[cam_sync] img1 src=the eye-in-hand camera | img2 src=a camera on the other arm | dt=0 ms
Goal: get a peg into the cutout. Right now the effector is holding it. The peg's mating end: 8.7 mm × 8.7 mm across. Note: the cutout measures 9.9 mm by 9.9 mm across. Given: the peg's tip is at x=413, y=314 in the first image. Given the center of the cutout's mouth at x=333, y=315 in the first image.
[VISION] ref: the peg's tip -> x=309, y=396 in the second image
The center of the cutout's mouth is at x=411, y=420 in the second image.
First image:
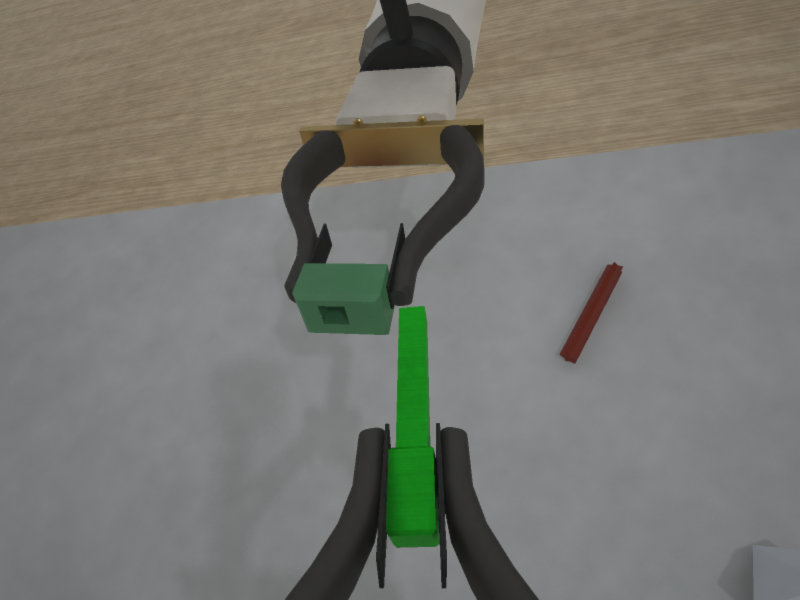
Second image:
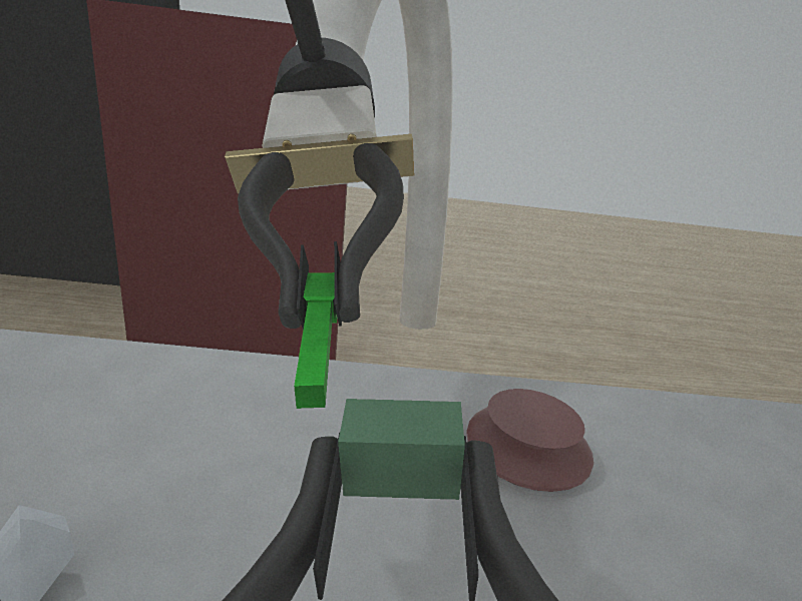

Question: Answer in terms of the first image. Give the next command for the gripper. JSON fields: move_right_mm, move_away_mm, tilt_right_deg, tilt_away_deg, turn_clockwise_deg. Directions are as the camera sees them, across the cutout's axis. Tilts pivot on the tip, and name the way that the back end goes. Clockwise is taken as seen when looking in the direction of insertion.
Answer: {"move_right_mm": -27.2, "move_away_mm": 14.4, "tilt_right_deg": -7, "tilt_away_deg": 0, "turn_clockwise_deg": 1}
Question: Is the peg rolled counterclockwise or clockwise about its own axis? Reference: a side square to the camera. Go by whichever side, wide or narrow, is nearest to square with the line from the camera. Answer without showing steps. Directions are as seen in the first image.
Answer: counterclockwise
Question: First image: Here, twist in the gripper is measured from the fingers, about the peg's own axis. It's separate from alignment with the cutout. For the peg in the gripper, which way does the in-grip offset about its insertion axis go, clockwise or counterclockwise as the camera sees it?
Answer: counterclockwise
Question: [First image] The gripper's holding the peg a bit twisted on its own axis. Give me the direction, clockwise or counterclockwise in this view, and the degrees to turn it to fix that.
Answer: Clockwise, 6°
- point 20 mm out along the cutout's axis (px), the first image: x=319, y=360
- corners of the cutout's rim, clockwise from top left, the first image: x=317, y=306, x=344, y=306, x=349, y=324, x=324, y=324
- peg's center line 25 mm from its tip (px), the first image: x=413, y=378
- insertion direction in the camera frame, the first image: [0.13, -0.72, 0.68]
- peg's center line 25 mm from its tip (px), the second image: x=315, y=348
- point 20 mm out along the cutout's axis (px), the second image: x=412, y=375
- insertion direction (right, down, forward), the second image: [-0.03, 0.52, -0.85]
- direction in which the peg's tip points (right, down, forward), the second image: [0.09, 0.48, -0.87]
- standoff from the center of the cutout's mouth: 3.1 mm
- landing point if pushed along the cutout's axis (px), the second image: x=307, y=404
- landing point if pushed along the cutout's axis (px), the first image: x=414, y=308
